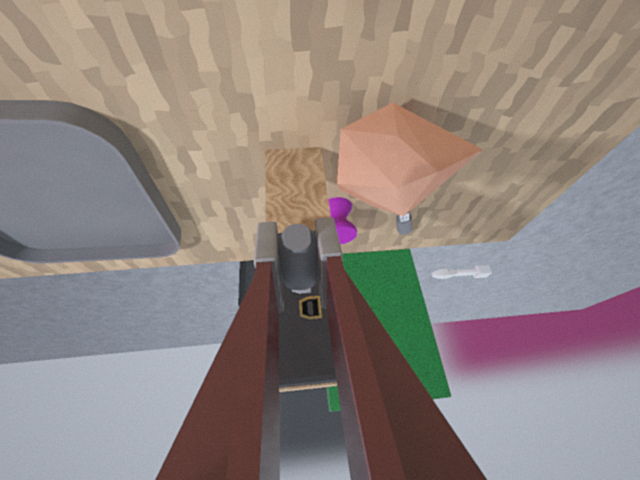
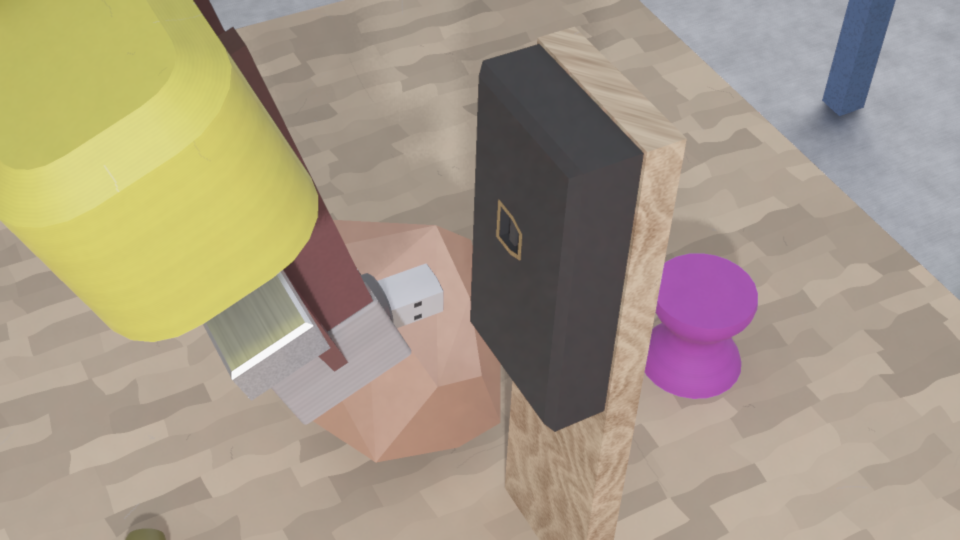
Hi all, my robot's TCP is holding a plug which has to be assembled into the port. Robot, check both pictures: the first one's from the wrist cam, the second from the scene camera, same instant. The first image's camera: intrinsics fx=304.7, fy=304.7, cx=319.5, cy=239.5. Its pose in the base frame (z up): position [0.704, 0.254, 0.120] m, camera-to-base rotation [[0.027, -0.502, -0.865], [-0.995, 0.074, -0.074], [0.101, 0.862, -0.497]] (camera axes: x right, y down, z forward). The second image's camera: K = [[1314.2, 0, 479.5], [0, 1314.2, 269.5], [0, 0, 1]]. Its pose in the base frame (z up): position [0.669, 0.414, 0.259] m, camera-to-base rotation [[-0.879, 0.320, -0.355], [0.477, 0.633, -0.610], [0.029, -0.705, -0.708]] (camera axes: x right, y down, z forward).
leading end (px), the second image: (435, 289)
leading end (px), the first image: (300, 284)
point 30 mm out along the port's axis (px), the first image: (310, 282)
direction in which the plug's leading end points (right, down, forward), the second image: [0.88, -0.32, 0.35]
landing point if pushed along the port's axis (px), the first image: (301, 299)
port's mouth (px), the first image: (310, 307)
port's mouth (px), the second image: (509, 232)
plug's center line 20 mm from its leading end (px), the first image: (299, 263)
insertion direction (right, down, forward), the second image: [0.88, -0.32, 0.35]
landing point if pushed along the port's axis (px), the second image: (517, 259)
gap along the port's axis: 0.0185 m
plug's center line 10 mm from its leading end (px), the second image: (389, 305)
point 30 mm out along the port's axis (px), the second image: (374, 280)
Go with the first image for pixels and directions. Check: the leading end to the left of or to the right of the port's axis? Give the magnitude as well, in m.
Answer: 0.0038 m left
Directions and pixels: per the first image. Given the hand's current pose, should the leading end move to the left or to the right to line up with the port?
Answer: right
